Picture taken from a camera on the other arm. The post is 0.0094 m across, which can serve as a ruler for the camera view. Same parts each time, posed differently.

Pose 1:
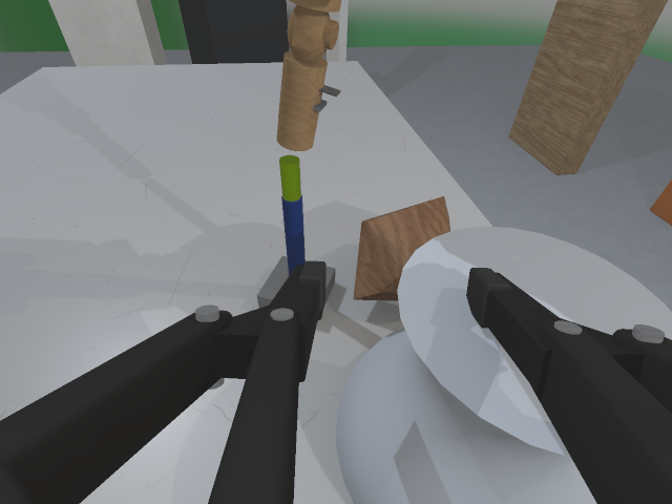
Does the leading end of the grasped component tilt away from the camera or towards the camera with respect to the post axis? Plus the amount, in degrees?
4° away
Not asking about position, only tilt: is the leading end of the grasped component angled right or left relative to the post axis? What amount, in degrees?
10° left
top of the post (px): (289, 159)

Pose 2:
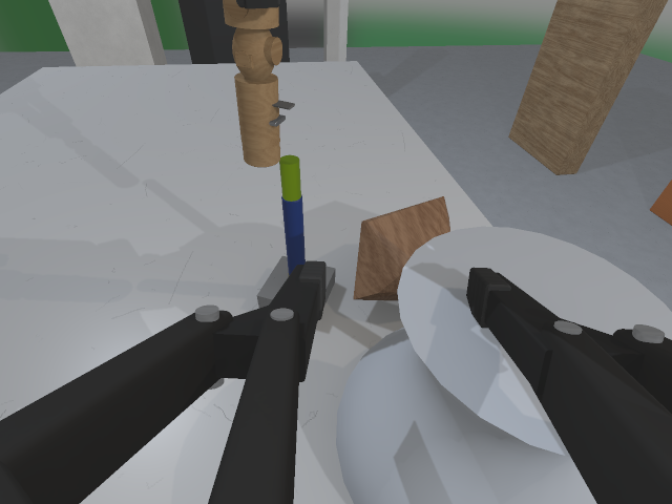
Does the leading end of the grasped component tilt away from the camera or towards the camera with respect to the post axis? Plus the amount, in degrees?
1° away
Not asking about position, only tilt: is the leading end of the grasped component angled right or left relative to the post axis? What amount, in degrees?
3° left
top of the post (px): (289, 159)

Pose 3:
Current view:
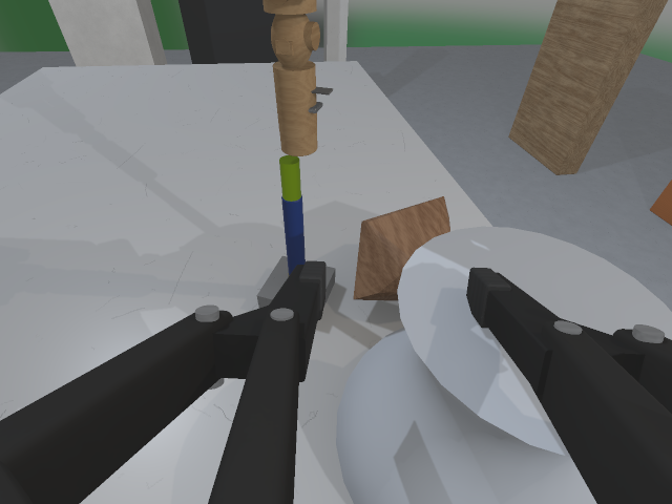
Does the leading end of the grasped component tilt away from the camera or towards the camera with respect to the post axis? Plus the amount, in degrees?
0°
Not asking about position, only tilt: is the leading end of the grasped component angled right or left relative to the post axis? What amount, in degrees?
1° right
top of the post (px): (289, 159)
